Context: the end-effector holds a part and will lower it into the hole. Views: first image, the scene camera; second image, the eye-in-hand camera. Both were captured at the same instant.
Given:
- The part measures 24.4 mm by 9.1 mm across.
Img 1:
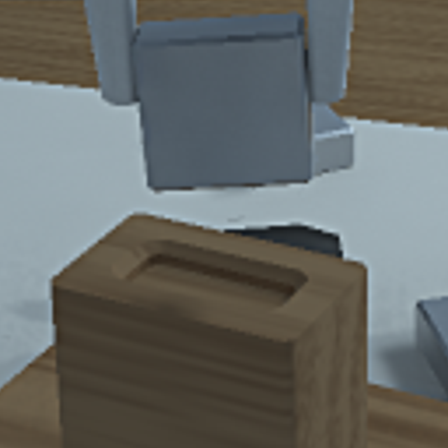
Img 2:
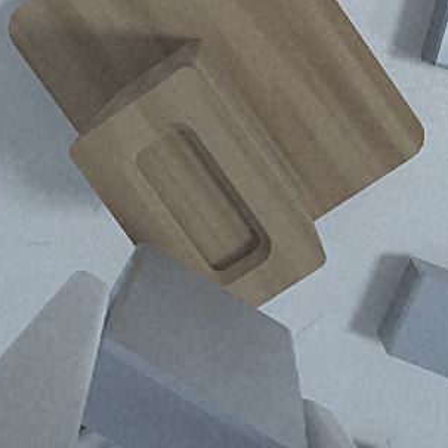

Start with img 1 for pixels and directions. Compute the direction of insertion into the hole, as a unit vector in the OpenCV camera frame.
[0.03, 0.90, 0.43]
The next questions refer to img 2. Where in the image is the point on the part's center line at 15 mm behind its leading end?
[192, 384]
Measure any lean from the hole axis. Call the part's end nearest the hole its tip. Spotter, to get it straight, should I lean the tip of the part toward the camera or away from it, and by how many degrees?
Toward the camera, 3°
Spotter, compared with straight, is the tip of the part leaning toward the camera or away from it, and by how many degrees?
Away from the camera, 3°
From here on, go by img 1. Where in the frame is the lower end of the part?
[232, 176]
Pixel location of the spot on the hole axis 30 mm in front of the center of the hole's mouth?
[201, 91]
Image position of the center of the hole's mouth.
[208, 274]
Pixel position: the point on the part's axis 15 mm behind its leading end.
[223, 81]
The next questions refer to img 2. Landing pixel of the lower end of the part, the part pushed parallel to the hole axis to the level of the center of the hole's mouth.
[205, 243]
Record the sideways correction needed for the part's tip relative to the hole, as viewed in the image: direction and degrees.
Left, 2°
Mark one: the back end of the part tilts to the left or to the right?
left
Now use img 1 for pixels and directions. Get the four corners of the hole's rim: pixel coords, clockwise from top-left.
[117, 271], [152, 242], [300, 276], [267, 307]
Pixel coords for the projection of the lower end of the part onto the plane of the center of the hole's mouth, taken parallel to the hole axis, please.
[236, 290]
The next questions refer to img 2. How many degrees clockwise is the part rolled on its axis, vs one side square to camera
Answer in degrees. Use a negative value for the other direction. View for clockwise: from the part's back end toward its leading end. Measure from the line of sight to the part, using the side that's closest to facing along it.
23
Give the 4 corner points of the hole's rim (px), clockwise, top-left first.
[128, 161], [178, 127], [265, 249], [215, 281]
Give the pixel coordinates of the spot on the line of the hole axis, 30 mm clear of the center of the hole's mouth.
[187, 312]
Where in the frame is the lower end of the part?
[201, 309]
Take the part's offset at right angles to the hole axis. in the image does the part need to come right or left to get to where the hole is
left
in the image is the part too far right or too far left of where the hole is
too far right
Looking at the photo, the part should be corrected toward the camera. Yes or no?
Yes
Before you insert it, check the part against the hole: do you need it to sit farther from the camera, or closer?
Closer
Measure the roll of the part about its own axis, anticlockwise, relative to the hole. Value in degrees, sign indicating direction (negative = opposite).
25
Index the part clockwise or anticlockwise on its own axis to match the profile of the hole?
Clockwise
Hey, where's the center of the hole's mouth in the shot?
[197, 205]
